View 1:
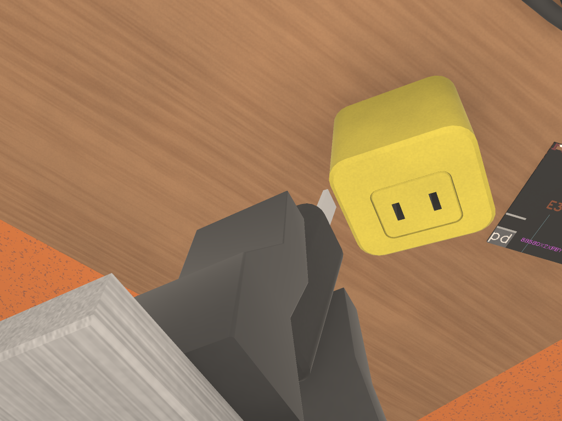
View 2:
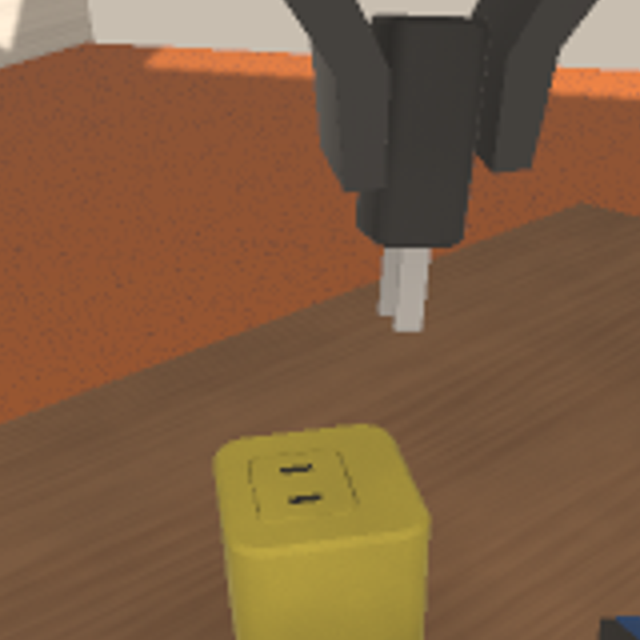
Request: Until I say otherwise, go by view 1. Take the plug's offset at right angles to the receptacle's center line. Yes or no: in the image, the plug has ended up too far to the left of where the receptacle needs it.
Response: Yes
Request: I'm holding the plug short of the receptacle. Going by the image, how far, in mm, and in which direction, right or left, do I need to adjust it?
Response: 33.1 mm, right
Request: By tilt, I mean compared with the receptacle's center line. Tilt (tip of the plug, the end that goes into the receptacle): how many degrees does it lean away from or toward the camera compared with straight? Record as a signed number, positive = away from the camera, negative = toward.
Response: 4°
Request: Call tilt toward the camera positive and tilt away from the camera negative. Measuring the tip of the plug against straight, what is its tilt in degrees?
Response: -4°
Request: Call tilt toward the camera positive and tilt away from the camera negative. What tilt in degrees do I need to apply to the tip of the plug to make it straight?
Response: +4°
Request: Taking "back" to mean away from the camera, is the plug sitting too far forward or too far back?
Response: too far forward
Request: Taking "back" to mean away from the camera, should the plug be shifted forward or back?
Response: back
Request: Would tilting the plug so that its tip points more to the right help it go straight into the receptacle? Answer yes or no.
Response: no
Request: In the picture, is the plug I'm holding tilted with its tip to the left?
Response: No
